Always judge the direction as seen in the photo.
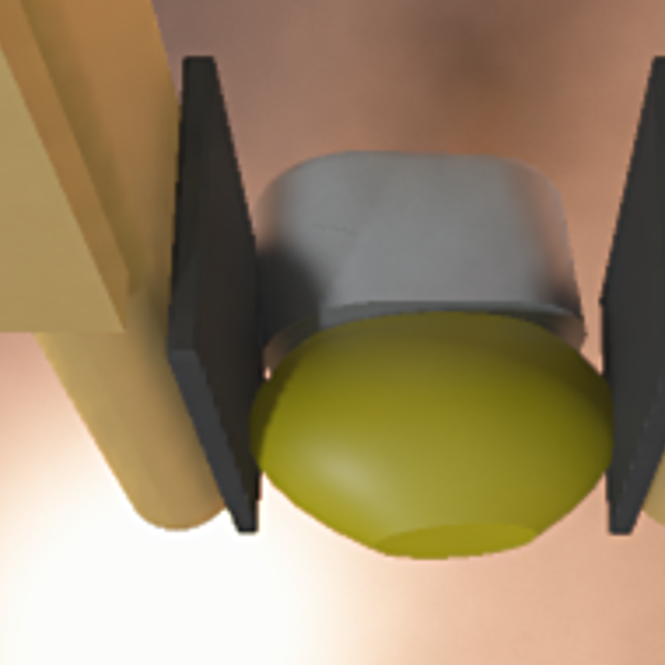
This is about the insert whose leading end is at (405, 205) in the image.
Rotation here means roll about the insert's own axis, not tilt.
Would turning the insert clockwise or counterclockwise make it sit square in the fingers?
counterclockwise
